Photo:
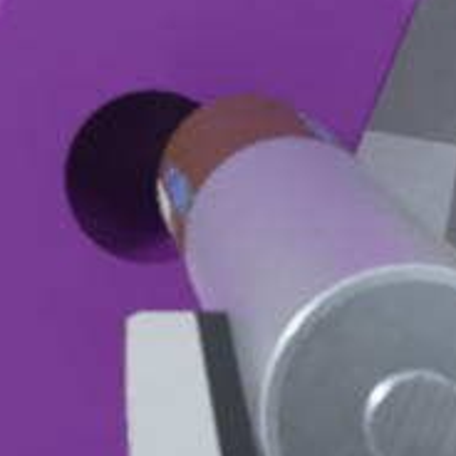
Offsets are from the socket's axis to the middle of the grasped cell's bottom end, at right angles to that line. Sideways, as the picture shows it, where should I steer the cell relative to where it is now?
Further left
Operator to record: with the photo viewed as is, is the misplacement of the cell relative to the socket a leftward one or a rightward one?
Rightward
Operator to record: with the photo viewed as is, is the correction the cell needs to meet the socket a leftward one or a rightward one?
Leftward
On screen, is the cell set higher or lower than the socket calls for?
higher
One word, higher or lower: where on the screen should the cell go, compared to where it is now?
lower
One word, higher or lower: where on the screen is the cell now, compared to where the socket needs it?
higher
